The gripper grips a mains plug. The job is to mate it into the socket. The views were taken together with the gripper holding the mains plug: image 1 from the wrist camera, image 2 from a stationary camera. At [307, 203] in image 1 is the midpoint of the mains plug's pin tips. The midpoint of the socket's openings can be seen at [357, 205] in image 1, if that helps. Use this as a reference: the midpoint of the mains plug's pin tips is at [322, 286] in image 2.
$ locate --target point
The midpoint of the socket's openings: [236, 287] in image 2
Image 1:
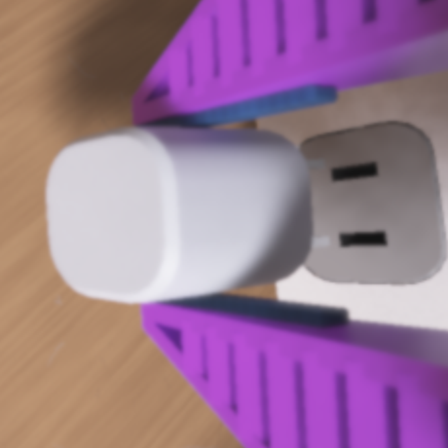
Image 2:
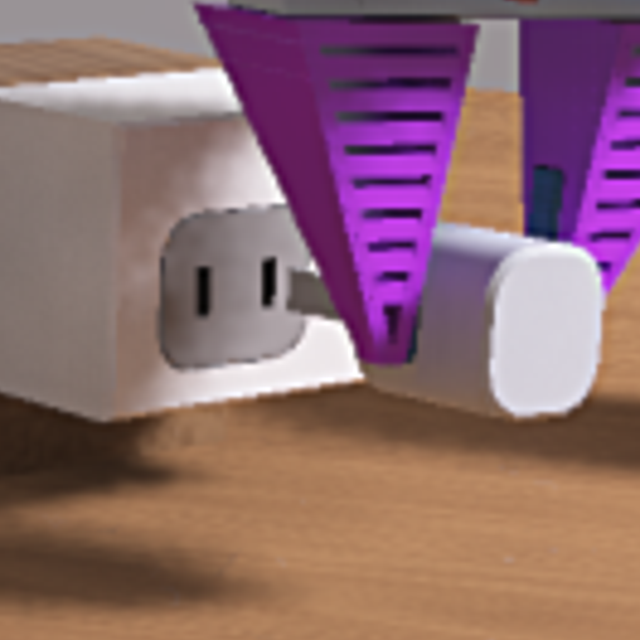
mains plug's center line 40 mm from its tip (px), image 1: [125, 214]
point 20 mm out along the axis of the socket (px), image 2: [327, 310]
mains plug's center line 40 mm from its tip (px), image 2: [521, 328]
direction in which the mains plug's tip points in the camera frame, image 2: [-0.72, -0.13, 0.69]
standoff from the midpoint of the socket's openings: 19.5 mm
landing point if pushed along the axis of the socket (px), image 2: [233, 264]
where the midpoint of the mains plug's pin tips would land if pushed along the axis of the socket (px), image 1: [379, 199]
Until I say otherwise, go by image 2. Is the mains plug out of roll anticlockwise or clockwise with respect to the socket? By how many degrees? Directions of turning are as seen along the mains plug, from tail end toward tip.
clockwise, 3 degrees
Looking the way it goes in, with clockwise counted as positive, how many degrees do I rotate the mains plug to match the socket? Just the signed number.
-3
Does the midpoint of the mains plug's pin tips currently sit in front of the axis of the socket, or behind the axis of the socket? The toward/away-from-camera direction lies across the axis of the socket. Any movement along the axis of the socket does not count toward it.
in front
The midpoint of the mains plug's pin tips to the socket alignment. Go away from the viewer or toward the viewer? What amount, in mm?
away, 1.6 mm
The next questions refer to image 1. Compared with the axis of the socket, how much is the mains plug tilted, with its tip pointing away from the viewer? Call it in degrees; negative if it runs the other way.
1
